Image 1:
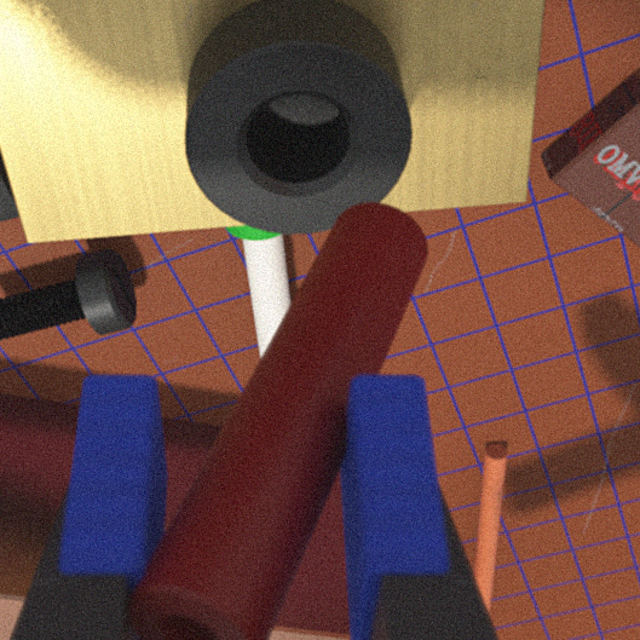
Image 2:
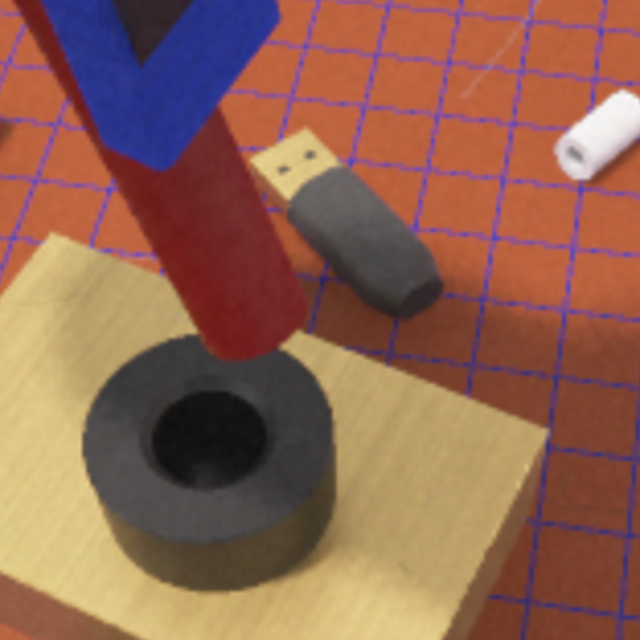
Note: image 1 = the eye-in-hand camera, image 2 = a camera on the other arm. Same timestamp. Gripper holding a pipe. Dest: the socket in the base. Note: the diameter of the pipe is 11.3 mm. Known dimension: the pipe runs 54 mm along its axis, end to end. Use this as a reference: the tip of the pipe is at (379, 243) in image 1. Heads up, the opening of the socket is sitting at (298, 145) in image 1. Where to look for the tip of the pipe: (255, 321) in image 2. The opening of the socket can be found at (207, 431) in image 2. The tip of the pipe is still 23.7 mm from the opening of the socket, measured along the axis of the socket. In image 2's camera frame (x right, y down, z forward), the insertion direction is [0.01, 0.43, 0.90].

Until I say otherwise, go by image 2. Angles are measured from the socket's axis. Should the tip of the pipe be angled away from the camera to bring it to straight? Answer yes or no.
yes
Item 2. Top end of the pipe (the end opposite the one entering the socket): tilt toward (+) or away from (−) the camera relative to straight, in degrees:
-16°
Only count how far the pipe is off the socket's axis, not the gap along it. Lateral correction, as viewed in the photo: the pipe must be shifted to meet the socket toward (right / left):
Left
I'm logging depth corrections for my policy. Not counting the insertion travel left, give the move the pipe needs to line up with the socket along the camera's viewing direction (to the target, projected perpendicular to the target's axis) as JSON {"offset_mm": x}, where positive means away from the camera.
{"offset_mm": 3.9}
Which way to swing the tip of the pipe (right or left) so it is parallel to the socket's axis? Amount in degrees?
15 deg left
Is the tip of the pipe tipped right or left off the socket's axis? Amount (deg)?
15 deg right
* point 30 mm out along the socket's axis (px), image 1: (312, 293)
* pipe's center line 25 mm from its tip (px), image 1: (309, 388)
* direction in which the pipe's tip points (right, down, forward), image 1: [0.36, -0.59, 0.72]
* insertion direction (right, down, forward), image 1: [-0.02, -0.65, 0.76]
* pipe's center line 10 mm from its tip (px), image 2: (215, 241)
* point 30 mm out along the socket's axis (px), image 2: (169, 259)
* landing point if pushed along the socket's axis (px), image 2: (273, 448)
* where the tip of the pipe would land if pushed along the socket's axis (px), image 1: (360, 132)
